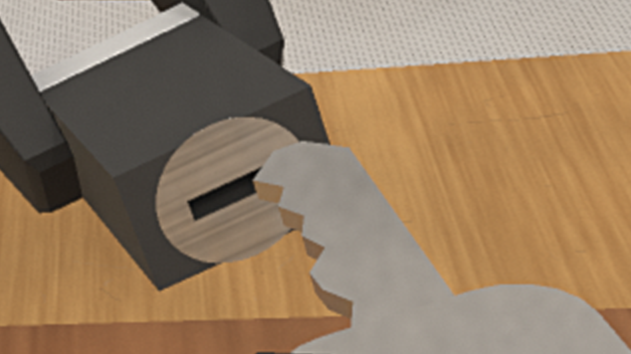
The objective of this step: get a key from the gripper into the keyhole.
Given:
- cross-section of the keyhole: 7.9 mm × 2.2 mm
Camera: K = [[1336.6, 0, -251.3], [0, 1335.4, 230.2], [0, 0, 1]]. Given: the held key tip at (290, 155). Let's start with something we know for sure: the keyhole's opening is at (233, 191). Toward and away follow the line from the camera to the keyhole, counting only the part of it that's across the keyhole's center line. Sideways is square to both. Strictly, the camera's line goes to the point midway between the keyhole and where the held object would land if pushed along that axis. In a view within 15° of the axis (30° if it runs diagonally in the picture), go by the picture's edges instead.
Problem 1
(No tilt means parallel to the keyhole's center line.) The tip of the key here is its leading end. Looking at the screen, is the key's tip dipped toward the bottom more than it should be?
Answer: No

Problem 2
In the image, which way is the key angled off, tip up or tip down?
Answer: Tip up

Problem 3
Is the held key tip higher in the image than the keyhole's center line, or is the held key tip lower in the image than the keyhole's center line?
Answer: higher

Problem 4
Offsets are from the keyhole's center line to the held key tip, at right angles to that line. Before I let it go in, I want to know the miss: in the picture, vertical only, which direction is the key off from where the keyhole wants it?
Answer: Up

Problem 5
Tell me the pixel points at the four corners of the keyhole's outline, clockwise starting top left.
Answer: (186, 200), (272, 161), (279, 182), (194, 221)

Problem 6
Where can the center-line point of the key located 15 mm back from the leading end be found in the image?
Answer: (355, 258)

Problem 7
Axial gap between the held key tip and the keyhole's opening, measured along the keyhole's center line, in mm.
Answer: 6.8 mm

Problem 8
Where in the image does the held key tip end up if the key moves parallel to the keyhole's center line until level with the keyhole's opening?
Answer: (255, 128)

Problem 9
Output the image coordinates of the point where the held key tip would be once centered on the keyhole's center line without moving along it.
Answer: (266, 221)
